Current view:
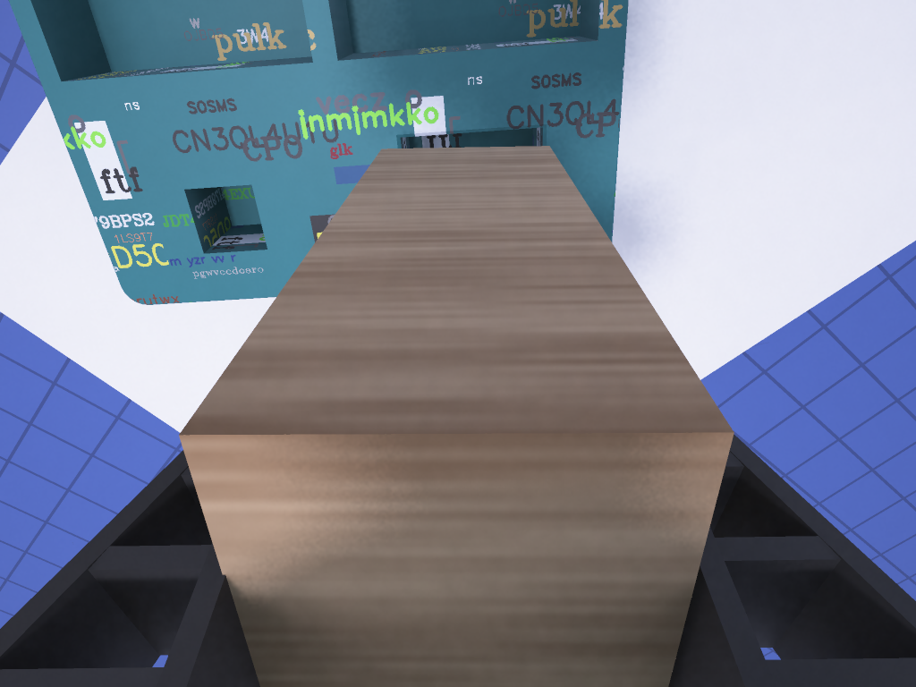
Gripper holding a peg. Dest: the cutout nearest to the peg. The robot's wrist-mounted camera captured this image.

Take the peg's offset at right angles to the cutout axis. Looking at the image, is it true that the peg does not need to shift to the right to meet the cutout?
No

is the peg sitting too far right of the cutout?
no

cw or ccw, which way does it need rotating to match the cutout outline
ccw

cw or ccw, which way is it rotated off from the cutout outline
cw

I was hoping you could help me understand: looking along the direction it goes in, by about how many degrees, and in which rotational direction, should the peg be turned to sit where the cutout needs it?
3° counterclockwise

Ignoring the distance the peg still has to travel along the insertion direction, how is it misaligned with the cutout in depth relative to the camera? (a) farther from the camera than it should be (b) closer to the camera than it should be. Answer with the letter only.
b
